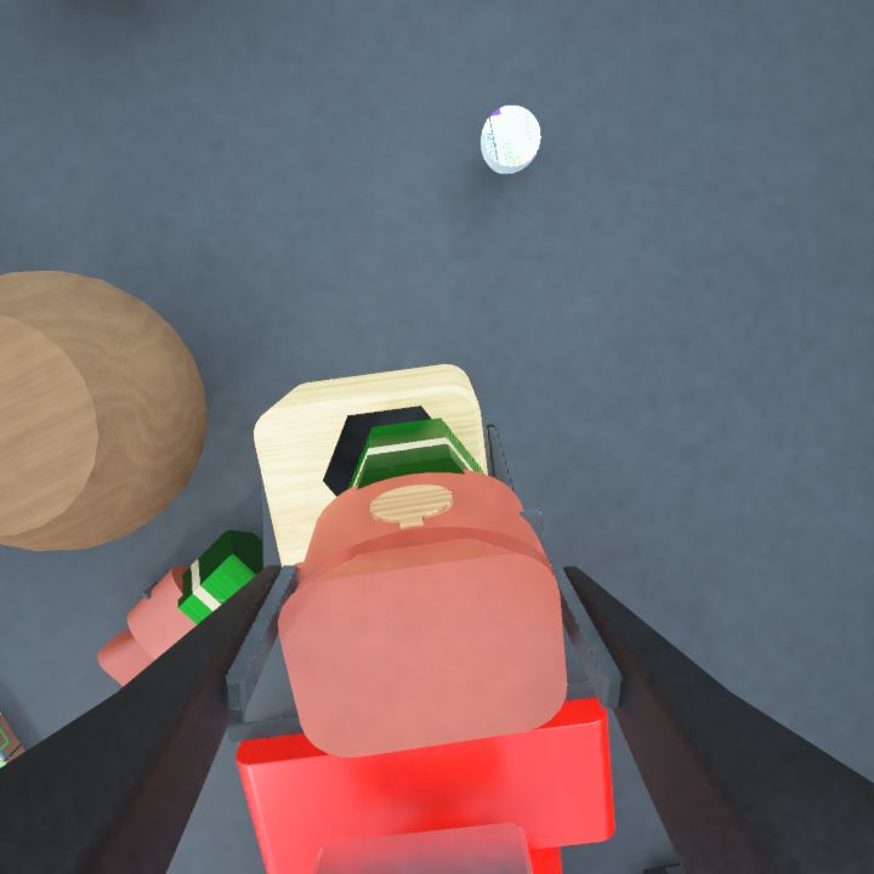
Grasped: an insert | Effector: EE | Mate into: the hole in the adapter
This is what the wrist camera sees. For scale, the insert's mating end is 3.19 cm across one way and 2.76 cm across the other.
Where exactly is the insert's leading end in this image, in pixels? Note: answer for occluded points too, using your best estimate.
(415,476)
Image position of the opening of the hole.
(394,471)
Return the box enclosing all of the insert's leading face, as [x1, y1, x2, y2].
[354, 420, 475, 529]
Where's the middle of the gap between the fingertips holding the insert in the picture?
(423,576)
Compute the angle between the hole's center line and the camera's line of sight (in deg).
18°
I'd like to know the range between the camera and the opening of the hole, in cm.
14.5 cm
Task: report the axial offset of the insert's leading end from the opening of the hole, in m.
0.001 m
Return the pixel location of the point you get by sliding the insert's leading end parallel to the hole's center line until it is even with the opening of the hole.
(415,474)
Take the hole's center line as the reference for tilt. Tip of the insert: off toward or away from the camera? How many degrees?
Toward, 2°
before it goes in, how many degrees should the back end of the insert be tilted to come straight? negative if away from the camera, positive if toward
+2°
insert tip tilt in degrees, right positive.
-3
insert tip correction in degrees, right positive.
3
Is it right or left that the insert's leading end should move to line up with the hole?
Left
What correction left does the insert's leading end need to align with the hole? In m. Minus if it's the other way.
0.005
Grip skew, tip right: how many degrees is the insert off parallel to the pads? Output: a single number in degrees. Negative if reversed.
-2
